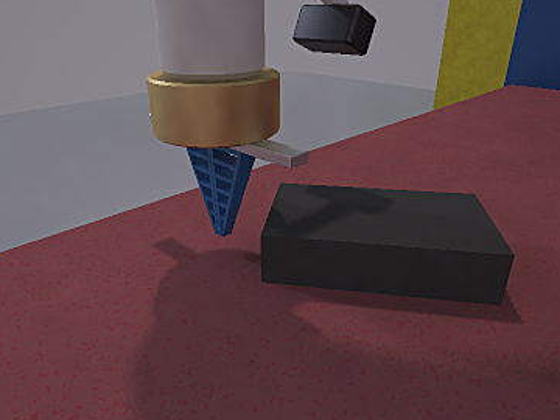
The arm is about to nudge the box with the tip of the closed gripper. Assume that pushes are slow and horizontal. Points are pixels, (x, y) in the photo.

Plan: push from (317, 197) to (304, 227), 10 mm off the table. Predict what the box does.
It slides, and turns counterclockwise by about 20° (seen from above).
